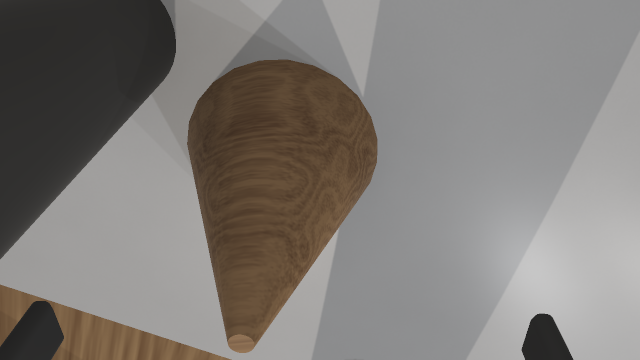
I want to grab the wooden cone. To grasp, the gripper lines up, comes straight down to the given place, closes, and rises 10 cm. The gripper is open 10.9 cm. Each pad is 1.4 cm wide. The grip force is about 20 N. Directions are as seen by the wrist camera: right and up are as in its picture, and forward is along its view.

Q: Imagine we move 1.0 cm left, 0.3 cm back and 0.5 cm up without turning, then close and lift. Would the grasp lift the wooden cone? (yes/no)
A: yes

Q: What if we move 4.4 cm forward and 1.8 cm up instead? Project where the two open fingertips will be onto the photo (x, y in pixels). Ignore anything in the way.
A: (132, 226) and (466, 233)

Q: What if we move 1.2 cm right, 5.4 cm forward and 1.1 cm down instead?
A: (176, 306) and (491, 314)

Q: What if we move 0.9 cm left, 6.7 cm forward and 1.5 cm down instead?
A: (133, 307) and (424, 314)

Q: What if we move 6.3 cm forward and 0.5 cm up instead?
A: (152, 255) and (450, 262)

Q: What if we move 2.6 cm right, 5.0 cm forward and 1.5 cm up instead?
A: (215, 234) and (539, 240)
